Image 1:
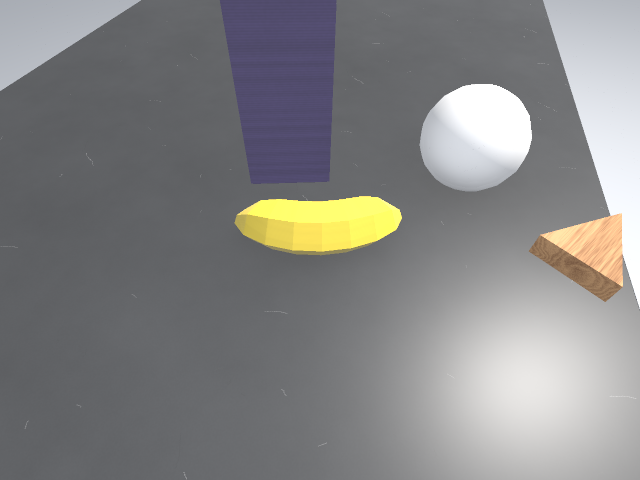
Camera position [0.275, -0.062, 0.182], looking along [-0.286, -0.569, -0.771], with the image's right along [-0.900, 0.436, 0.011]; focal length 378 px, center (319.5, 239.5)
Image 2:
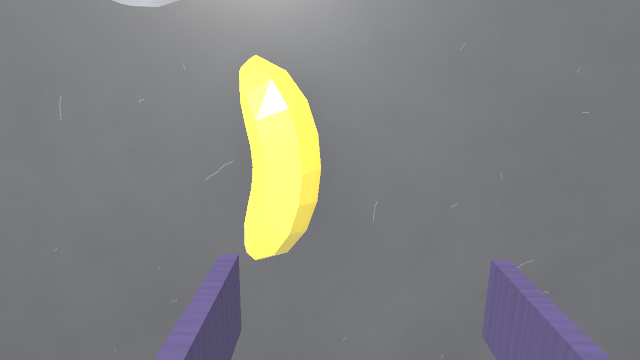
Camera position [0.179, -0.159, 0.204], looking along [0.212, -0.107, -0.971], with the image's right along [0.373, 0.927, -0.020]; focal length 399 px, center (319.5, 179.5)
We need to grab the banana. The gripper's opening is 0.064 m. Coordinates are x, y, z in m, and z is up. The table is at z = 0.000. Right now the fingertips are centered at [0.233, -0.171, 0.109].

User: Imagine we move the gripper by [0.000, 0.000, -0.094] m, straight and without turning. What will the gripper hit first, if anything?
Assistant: The banana

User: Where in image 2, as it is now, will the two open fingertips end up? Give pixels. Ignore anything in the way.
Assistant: [281, 194] and [411, 196]

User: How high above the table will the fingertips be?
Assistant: 0.015 m
